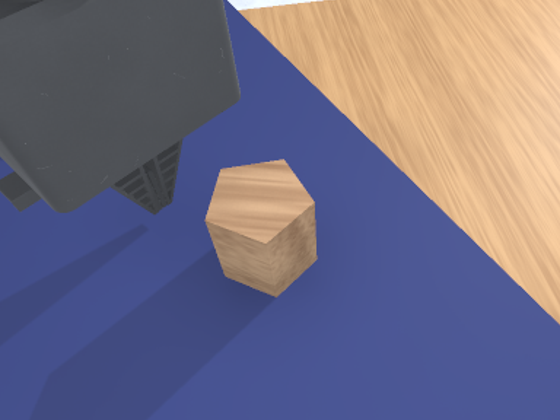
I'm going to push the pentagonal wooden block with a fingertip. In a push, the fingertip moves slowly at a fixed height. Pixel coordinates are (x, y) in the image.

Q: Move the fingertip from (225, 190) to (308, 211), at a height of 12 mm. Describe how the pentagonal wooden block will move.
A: It slides, and turns clockwise by about 55° (seen from above).
